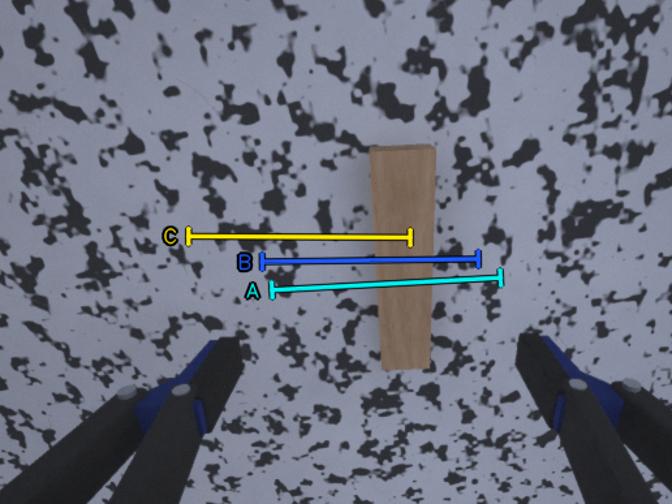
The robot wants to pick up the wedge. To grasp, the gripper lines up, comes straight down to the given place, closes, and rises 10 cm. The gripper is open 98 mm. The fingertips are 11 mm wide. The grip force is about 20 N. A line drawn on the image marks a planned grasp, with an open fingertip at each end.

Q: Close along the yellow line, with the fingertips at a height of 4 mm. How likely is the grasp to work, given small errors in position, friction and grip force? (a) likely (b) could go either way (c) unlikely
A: c
